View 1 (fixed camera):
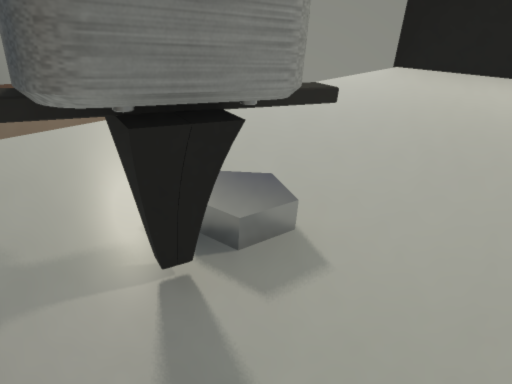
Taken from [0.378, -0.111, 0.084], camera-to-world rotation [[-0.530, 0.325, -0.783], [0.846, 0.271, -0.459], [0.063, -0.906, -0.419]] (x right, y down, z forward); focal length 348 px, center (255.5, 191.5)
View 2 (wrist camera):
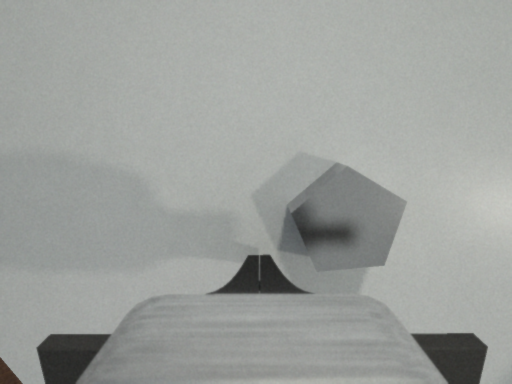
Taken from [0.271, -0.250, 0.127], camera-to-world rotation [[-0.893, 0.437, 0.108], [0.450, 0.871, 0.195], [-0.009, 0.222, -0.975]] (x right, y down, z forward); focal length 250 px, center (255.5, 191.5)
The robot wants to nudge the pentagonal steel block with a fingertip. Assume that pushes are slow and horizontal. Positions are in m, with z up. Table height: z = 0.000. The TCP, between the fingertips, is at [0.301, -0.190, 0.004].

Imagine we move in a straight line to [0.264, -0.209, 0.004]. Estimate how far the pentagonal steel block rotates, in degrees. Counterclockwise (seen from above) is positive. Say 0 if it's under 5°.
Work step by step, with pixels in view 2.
The push goes from [259, 261] to [307, 201].
In view 2, it goes mostly up.
The center of mass is at [343, 219].
The push's line passes left of the center of mass.
Pushing up, left of the center of mass, turns it clockwise.
Answer: -32
